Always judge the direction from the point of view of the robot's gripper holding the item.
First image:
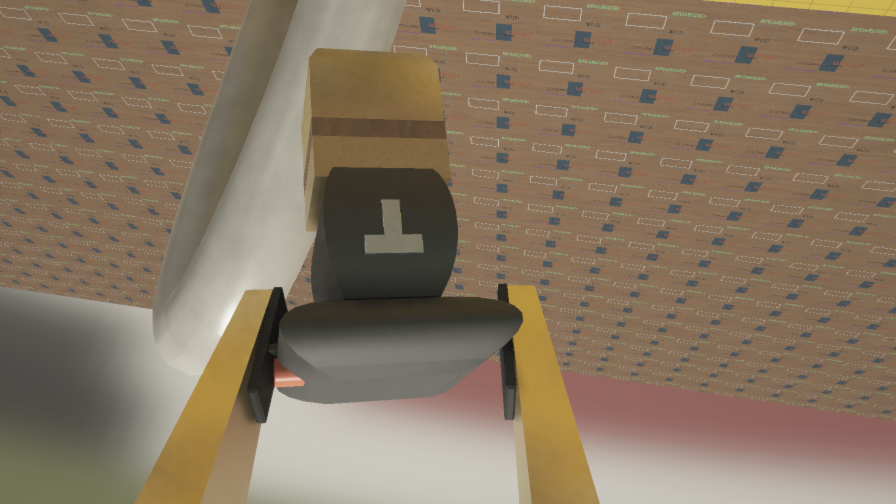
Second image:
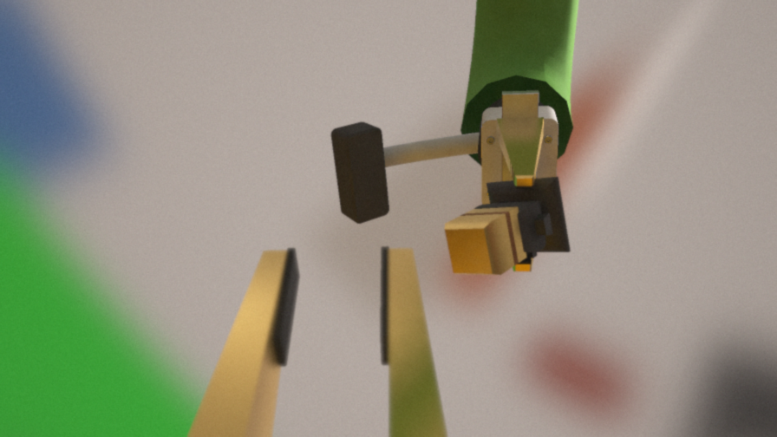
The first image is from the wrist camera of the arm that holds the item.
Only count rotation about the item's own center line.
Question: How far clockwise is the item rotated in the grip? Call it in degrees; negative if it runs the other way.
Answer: 15
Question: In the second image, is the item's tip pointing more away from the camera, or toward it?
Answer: toward
